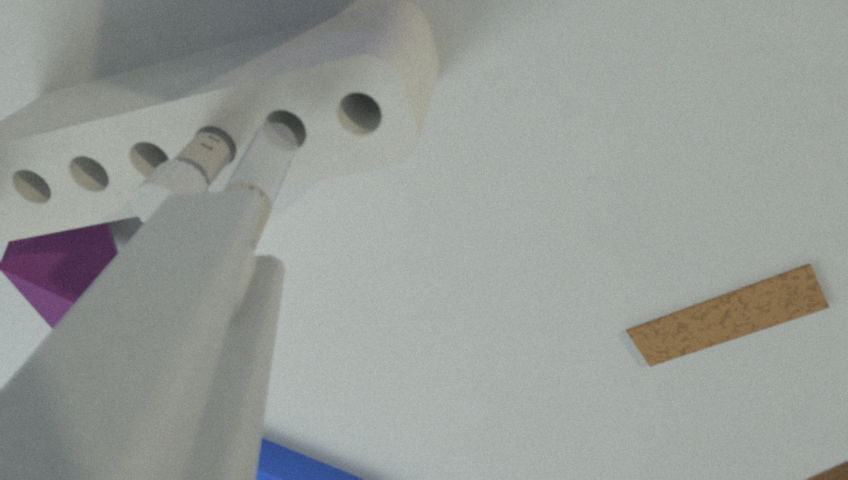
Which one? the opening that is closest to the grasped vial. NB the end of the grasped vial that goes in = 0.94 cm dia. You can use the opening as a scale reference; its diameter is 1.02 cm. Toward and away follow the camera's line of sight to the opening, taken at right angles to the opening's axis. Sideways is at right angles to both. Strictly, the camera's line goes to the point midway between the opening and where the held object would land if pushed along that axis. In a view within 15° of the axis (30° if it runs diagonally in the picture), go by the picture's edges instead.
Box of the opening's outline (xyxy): [263, 110, 305, 150]
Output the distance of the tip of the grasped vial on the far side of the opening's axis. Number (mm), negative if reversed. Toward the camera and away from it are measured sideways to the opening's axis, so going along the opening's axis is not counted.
-2.6
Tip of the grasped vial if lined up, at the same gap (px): (271, 148)
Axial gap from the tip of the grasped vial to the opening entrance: 9.0 mm
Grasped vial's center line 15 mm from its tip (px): (259, 176)
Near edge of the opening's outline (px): (295, 115)
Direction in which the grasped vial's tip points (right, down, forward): [0.04, -0.61, 0.79]
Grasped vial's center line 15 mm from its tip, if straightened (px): (252, 173)
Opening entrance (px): (284, 130)
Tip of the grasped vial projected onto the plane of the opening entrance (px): (289, 122)
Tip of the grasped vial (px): (276, 140)
